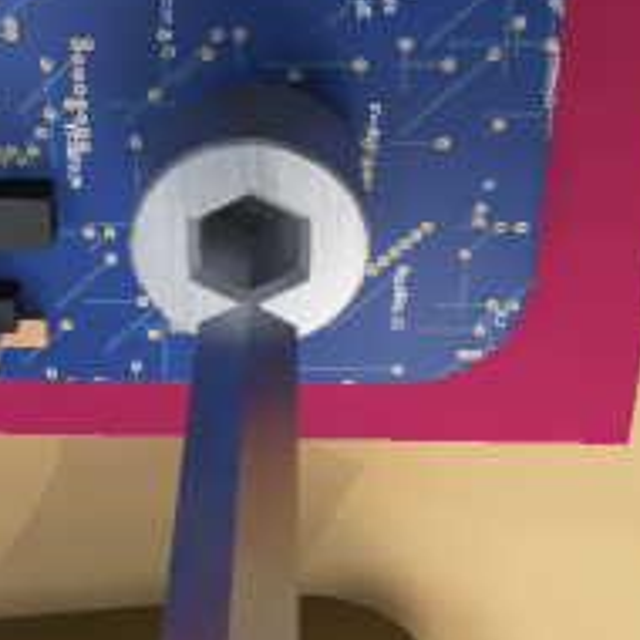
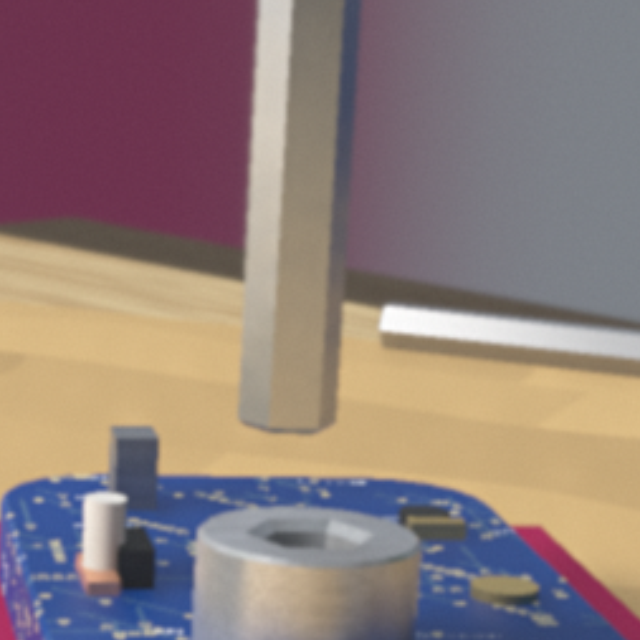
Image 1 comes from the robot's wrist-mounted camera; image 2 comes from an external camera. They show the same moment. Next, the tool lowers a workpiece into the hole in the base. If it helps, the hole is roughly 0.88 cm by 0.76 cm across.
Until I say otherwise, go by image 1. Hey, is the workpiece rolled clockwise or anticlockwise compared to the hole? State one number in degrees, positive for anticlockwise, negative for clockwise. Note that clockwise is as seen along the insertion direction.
-2
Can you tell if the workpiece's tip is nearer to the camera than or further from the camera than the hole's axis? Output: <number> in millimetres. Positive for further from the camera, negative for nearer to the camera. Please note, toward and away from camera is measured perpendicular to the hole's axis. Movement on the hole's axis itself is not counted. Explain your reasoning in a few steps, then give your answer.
Image 1: tip at (247, 344), hole at (249, 249)
Image 2: tip at (286, 426), hole at (309, 533)
Let g be the gap along the axis, d the offset away from image 1's camera, and s the offset to the right in image 1
s ≈ 0.1 mm
In image 1 it looks 6.7 mm out along the axis: 0.51 g + 0.86 d = 6.7
In image 2 it looks 8.6 mm out along the axis: 0.97 g - 0.04 d - 0.25 s = 8.6
Solving: g = 9.0 mm, d = 2.5 mm
So: 2.5
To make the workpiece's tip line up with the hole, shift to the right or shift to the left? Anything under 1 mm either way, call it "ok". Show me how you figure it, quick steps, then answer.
Tip at (247, 344), hole at (249, 249)
Gap along the axis ≈ 9.0 mm
Pushed straight in, it lands at (249, 276)
Its miss has a component of 1.6 px to the right
Scale that way ≈ 13.17 px/mm
Offset = 1.6 / 13.17 = 0.1 mm
So: ok
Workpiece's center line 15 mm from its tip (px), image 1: (239, 487)
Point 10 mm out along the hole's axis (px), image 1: (246, 324)
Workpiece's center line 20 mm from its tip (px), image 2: (300, 180)
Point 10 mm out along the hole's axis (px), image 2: (317, 414)
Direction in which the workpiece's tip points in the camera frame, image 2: [-0.05, 0.98, 0.19]
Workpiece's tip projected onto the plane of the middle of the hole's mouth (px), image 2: (280, 533)
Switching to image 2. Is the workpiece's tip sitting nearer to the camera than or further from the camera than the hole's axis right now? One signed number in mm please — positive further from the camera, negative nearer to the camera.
-0.5
